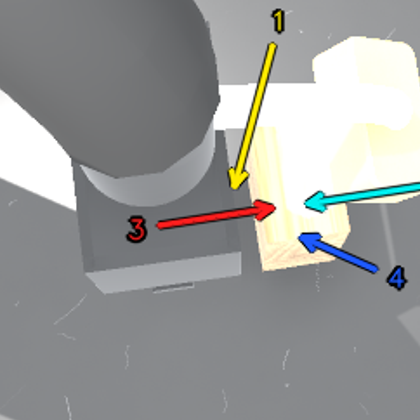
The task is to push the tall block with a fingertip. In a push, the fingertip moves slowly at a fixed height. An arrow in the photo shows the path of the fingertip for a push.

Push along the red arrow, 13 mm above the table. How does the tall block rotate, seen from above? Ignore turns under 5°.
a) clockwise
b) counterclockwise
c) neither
c
